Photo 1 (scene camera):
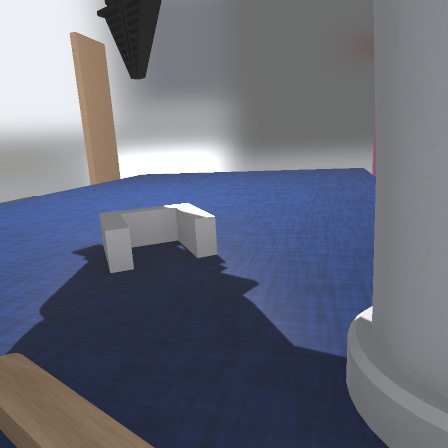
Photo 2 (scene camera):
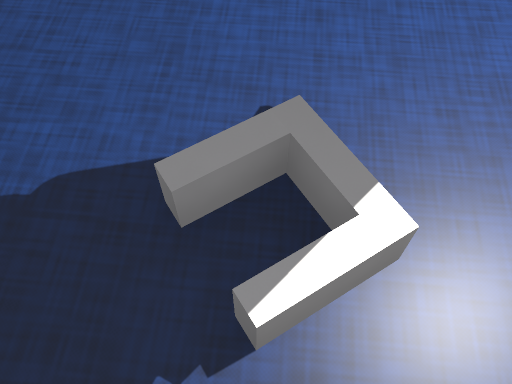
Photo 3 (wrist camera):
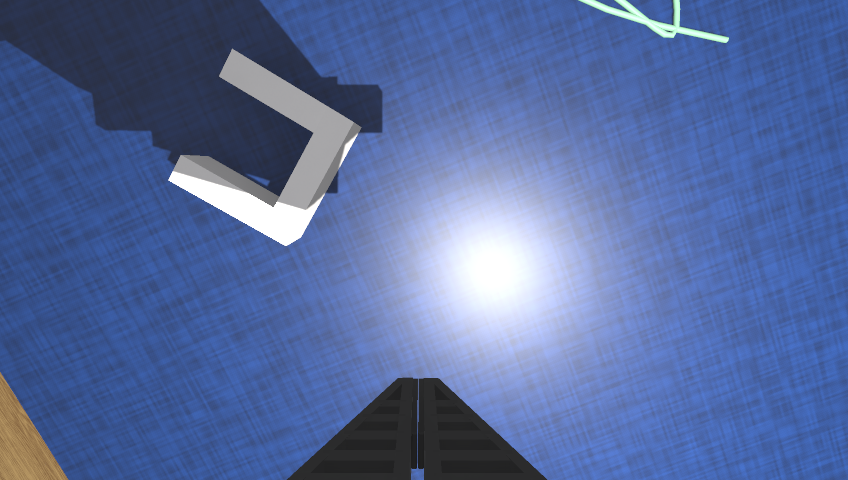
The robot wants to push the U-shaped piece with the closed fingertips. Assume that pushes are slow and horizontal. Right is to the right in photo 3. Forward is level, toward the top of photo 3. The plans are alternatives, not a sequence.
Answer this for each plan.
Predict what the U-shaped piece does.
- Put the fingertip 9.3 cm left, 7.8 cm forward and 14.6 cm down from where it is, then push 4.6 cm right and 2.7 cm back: It slides along with almost no turn.
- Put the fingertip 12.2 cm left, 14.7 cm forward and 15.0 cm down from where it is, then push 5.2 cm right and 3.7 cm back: It slides, and turns clockwise by about 35° (seen from above).
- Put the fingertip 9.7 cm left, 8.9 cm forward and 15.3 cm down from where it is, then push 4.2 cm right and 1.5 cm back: It slides, and turns clockwise by about 10° (seen from above).
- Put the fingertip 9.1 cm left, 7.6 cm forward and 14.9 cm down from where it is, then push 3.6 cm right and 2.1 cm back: It slides along with almost no turn.
